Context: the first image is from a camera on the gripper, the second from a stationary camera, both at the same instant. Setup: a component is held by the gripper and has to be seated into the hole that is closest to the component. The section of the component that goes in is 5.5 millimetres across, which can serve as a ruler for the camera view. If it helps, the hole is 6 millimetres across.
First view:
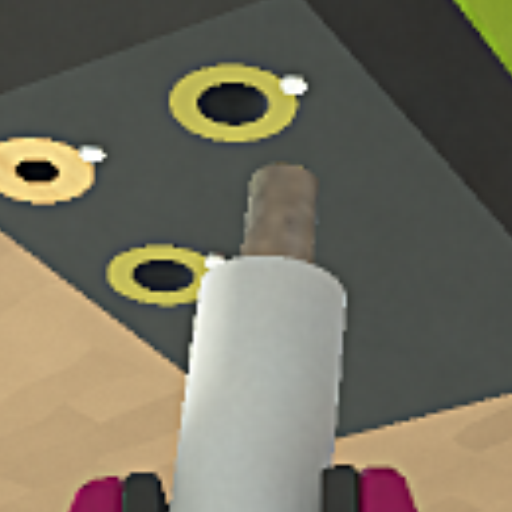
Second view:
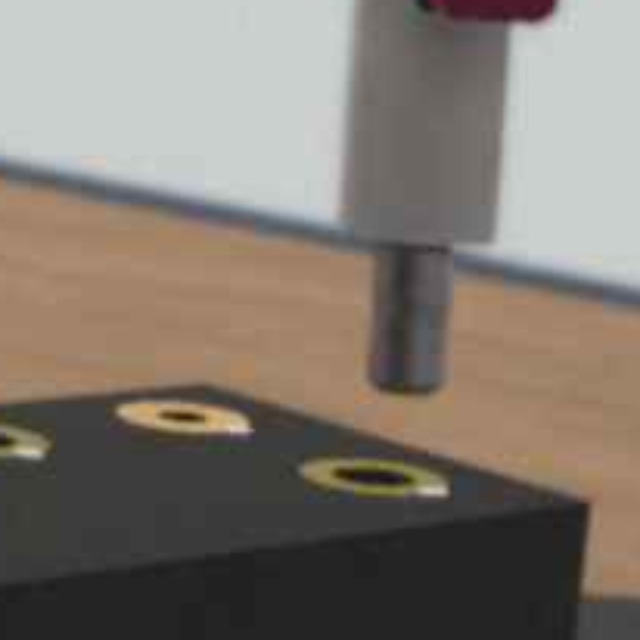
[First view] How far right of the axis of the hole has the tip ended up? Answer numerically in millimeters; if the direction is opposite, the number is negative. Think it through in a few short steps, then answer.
Tip at (286, 175), hole at (233, 103)
Gap along the axis ≈ 7.3 mm
Pushed straight in, it lands at (287, 102)
Its miss has a component of 54.3 px right
Scale that way ≈ 12.09 px/mm
Offset = 54.3 / 12.09 = 4.5 mm
So: +4.5
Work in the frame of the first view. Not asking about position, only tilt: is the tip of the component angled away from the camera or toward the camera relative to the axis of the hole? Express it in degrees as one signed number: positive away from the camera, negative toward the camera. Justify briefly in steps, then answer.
Tip at (286, 175)
20 mm back along its center line: (261, 400)
If it were straight, that would be at (281, 400)
The difference has a component of 1.6 px away from the camera
At about 6.43 px/mm, that's 1.6 / 6.43 = 0.2 mm
Its tail end leans asin(0.2 / 20) = 1° that way, so its tip points toward the camera
So: -1
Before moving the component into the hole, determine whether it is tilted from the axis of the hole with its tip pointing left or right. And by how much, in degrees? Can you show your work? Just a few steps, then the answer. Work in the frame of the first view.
Tip at (286, 175)
20 mm back along its center line: (261, 400)
If it were straight, that would be at (281, 400)
The difference has a component of 20.2 px left
At about 13.66 px/mm, that's 20.2 / 13.66 = 1.5 mm
Its tail end leans asin(1.5 / 20) = 4° that way, so its tip points right
So: 4° right
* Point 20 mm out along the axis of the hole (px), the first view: (224, 314)
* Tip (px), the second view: (404, 392)
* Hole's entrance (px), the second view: (373, 477)
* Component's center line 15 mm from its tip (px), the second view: (419, 179)
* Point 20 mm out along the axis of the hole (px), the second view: (402, 202)
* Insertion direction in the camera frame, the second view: [-0.13, 0.97, 0.20]
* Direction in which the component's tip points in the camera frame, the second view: [-0.09, 0.99, 0.14]
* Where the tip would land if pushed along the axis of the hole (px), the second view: (394, 492)
